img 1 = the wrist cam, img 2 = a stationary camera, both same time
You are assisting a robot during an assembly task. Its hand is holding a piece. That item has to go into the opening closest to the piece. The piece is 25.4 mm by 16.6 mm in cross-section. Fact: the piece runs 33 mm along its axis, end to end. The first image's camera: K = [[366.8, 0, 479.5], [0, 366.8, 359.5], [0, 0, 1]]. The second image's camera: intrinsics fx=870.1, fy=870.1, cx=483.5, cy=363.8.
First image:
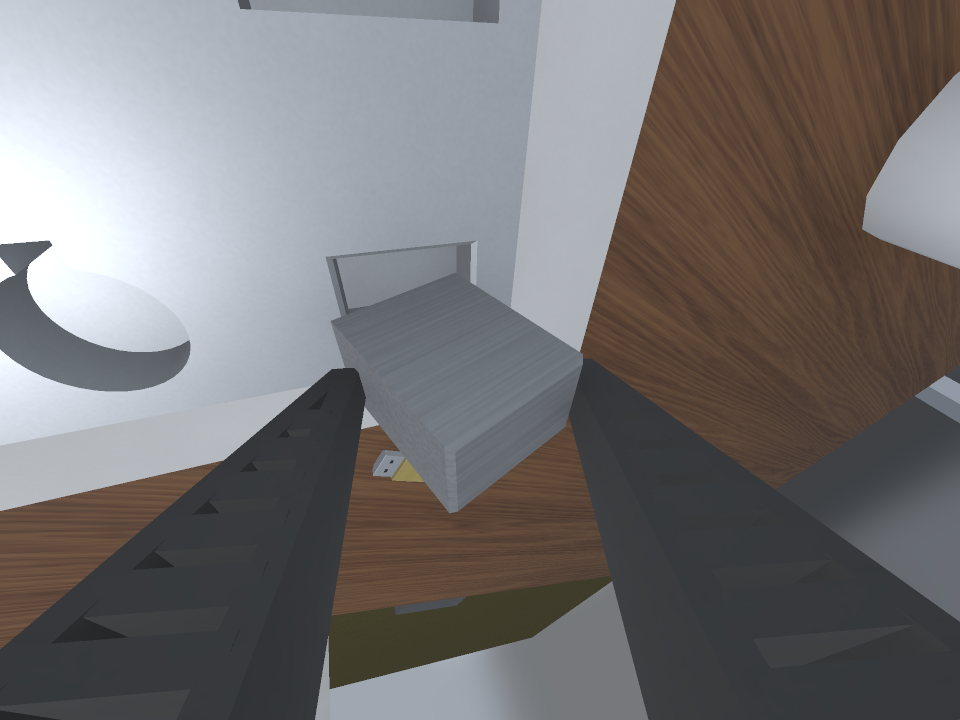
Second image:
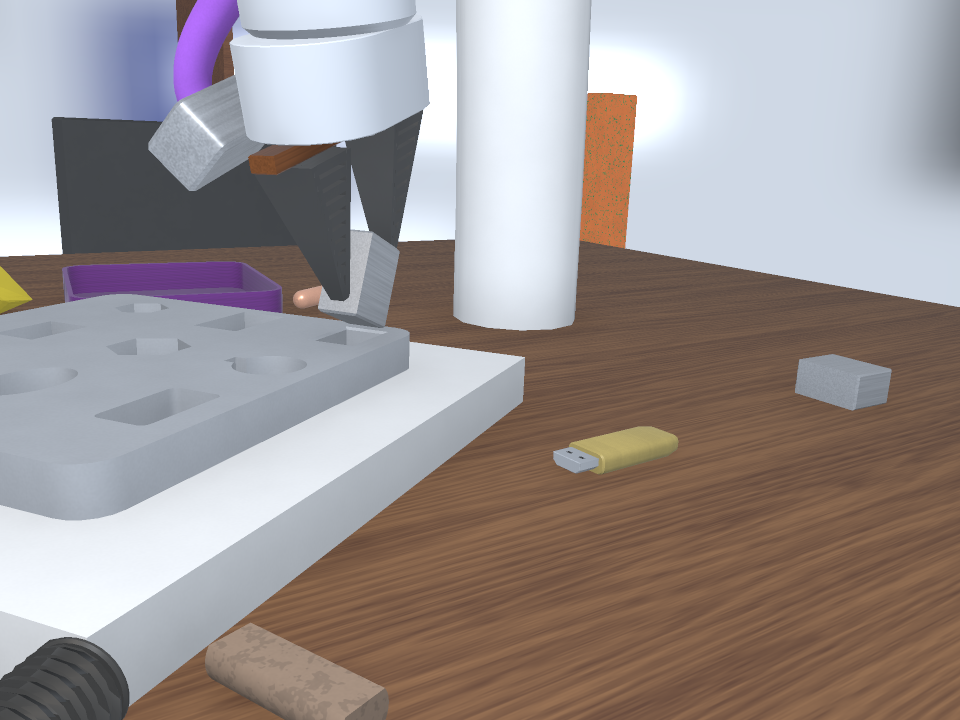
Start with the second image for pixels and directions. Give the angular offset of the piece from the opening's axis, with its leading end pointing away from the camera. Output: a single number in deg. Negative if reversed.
-19
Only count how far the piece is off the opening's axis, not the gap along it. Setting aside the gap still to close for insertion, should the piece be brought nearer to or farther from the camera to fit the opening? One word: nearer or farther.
farther
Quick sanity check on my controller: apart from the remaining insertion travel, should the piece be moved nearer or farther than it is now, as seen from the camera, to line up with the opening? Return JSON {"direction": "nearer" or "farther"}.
{"direction": "farther"}
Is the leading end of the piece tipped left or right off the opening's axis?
left
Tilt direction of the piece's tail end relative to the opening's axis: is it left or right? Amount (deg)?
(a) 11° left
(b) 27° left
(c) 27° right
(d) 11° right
d
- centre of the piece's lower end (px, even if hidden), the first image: (401, 329)
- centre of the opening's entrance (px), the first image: (410, 294)
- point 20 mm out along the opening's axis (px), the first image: (432, 354)
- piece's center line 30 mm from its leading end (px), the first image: (507, 424)
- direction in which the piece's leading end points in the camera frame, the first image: [-0.65, -0.52, 0.56]
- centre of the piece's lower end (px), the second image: (351, 320)
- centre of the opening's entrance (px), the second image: (348, 335)
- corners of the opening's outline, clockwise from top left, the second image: (311, 339), (346, 327), (384, 332), (351, 345)
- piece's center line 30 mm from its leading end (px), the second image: (366, 245)
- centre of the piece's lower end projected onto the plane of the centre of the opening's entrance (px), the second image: (351, 338)
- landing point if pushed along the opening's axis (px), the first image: (396, 309)
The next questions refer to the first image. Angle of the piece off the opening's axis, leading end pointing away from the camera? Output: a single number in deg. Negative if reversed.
-4
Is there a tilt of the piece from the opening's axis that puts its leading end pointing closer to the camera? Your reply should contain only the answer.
yes
